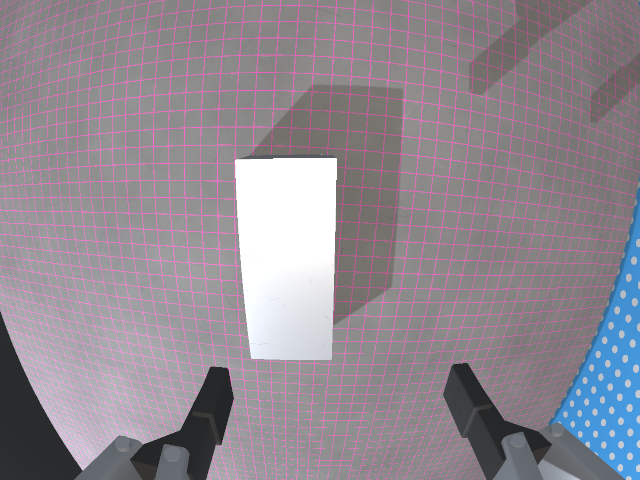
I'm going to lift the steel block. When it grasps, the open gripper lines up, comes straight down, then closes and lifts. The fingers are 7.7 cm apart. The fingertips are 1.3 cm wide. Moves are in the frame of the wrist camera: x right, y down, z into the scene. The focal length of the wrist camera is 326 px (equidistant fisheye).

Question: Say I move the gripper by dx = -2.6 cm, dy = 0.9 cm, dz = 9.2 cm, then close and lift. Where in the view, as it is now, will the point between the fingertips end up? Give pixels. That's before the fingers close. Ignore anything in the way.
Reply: [290, 335]

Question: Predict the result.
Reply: It swings in the fingers, since they grip too far from its center of mass.

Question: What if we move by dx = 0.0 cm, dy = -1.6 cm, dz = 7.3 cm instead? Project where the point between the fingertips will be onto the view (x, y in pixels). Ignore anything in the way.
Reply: [333, 302]

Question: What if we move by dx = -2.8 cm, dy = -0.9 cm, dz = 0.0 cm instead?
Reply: [259, 362]

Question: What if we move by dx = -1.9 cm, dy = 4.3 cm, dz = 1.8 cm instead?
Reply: [293, 452]

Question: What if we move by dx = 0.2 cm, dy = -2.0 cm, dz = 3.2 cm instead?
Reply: [342, 312]
